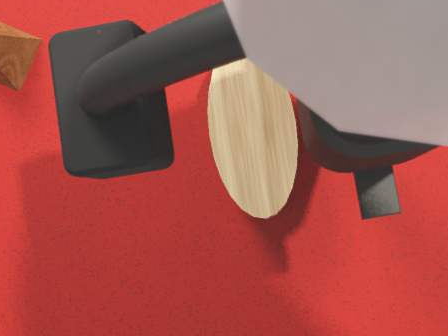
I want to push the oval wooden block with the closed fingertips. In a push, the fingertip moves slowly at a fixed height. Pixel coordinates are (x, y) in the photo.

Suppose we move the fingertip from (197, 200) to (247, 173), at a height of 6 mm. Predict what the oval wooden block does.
It slides, and turns counterclockwise by about 15° (seen from above).
